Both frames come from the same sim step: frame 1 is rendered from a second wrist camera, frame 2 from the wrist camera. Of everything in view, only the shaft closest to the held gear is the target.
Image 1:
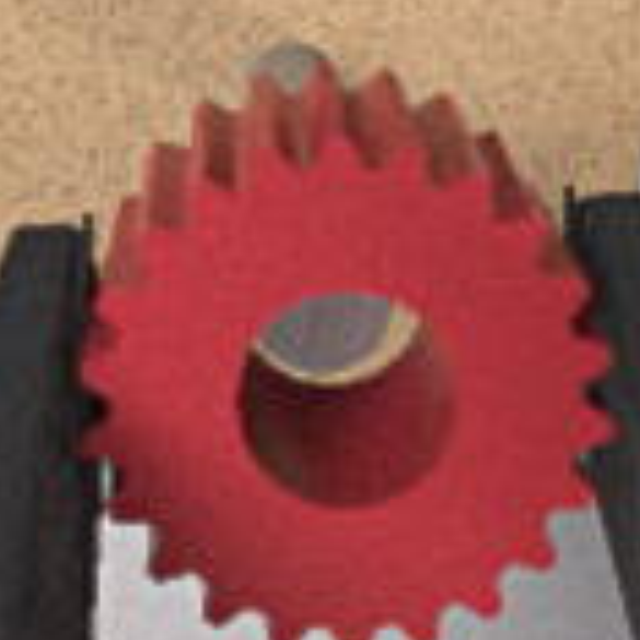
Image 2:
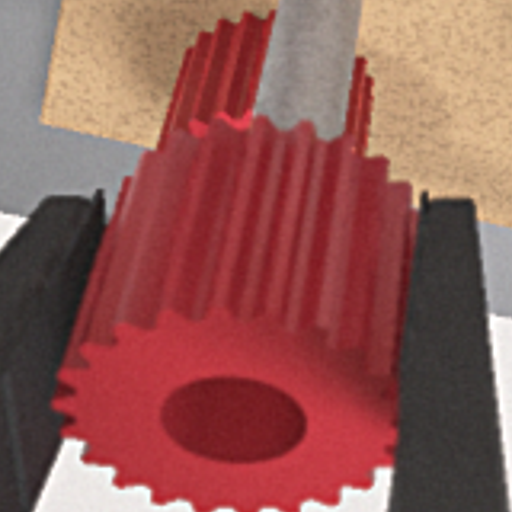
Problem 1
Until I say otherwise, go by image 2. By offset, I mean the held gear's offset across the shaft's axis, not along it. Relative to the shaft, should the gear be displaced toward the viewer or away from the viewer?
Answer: Toward the viewer
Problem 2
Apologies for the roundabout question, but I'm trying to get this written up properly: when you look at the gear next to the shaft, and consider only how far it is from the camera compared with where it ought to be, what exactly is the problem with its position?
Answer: It's too far from the camera
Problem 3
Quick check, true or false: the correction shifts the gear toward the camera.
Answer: True
